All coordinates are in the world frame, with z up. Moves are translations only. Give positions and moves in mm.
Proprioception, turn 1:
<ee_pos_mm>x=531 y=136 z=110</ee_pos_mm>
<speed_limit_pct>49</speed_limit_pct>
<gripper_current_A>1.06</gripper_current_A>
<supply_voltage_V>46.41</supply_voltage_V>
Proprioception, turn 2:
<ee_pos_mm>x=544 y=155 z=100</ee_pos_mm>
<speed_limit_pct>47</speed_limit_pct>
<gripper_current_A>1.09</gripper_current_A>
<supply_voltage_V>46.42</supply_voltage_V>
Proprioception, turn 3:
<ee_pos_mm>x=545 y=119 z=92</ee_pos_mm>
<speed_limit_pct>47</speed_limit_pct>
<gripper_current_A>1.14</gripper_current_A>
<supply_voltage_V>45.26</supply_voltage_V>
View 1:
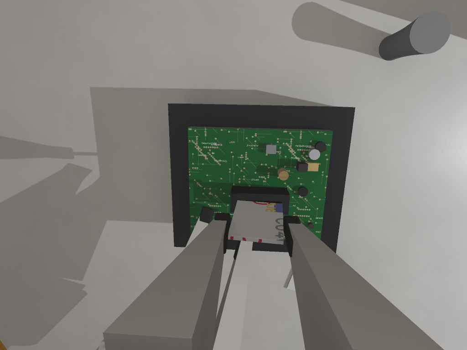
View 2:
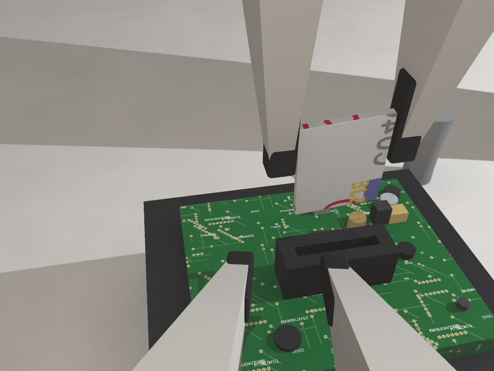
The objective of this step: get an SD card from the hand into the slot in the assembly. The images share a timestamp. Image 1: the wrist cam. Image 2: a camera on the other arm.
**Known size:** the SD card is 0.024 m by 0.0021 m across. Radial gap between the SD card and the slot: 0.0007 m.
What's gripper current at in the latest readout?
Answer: 1.14 A
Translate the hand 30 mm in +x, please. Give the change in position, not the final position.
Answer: x=30 y=0 z=0
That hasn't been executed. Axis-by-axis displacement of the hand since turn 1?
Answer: x=14 y=-17 z=-18
